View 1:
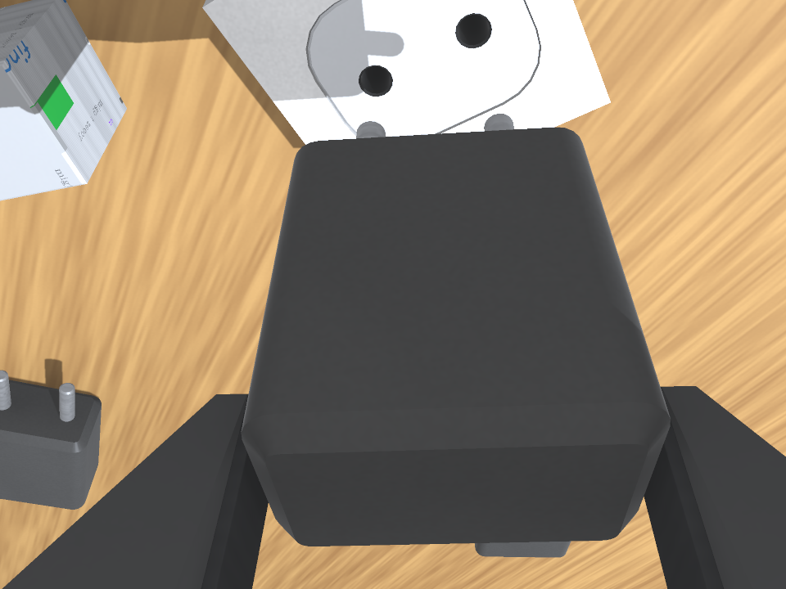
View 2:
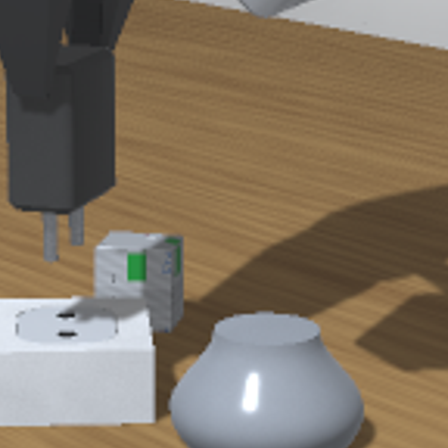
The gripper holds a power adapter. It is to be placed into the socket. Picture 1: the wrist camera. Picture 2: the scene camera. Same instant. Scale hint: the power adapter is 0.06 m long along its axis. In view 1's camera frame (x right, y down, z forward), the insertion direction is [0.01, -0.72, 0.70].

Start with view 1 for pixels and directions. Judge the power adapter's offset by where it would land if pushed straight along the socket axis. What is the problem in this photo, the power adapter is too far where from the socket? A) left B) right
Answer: B
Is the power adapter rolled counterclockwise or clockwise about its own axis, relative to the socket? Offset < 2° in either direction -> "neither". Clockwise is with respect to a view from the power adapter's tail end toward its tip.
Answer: clockwise
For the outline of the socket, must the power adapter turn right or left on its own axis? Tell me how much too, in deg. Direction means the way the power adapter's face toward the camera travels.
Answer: 25° left
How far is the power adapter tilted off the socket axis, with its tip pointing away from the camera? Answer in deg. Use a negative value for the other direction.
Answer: 0
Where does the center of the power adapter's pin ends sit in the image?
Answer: (434, 128)
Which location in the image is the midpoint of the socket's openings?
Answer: (423, 56)
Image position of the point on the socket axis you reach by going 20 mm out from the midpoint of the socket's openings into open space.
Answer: (425, 119)
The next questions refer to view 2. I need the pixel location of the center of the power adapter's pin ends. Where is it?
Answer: (64, 252)
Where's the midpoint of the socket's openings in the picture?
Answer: (66, 324)
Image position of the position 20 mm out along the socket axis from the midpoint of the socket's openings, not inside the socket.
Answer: (65, 261)
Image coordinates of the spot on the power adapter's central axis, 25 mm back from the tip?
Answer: (62, 171)
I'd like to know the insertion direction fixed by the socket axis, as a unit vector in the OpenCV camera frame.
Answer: [0.02, 0.96, 0.26]
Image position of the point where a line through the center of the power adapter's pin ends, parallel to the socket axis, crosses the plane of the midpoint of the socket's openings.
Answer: (65, 325)
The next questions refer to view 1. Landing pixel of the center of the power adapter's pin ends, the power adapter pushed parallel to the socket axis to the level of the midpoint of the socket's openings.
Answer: (430, 55)
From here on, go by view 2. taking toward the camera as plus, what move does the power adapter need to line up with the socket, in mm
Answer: -1.2 mm
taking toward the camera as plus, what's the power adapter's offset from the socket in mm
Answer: +1.2 mm
